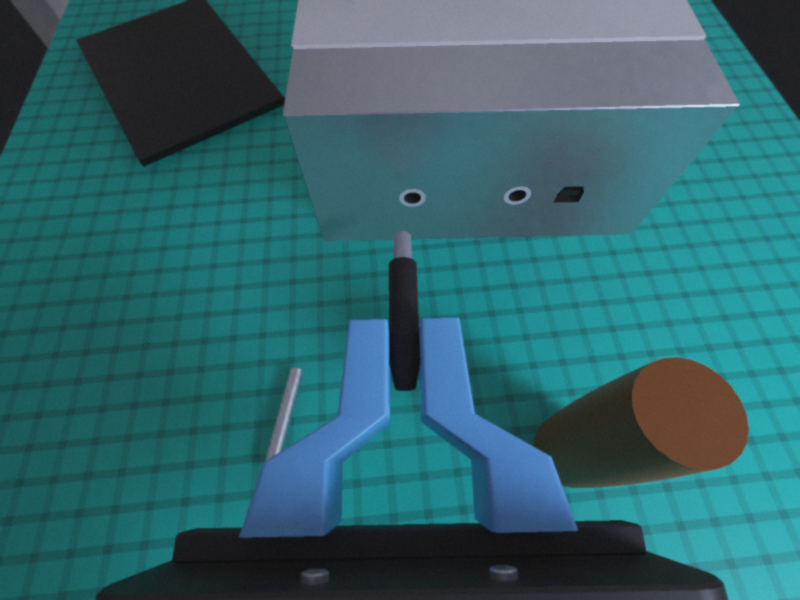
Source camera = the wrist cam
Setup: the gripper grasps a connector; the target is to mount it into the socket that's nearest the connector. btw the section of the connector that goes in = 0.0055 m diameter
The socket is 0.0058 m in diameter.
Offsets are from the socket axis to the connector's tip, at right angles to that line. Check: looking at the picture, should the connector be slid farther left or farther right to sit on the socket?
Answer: Farther right

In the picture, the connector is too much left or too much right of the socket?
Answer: Too much left
